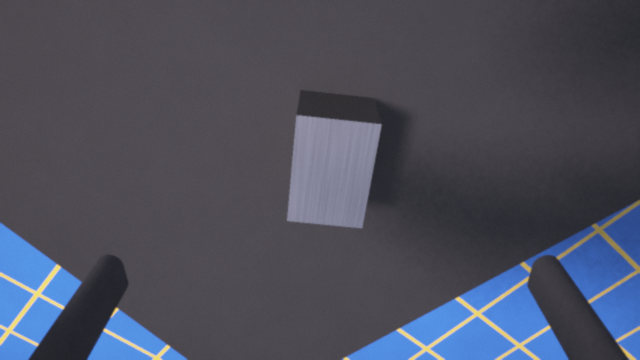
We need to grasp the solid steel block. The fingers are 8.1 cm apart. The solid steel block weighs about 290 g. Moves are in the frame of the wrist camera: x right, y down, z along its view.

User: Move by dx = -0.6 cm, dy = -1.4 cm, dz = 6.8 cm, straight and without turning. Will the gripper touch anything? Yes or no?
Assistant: No

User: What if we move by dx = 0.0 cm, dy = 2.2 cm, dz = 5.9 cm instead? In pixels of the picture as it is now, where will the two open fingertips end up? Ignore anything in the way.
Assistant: (203, 302) and (445, 302)

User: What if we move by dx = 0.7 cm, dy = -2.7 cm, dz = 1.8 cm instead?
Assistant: (187, 144) and (524, 143)

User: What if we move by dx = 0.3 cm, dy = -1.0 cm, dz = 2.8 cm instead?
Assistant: (185, 211) and (492, 211)

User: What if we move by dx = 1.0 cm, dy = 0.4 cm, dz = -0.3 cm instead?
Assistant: (172, 293) and (589, 294)

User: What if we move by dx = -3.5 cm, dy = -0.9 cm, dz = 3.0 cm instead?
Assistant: (45, 216) and (345, 216)
